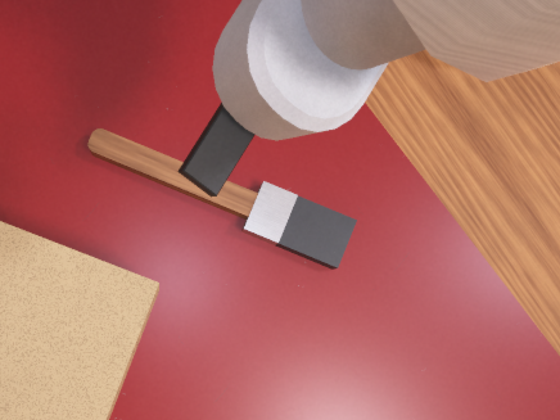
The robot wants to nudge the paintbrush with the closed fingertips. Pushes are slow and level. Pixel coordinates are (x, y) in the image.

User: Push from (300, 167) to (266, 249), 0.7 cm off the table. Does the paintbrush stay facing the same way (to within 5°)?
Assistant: No
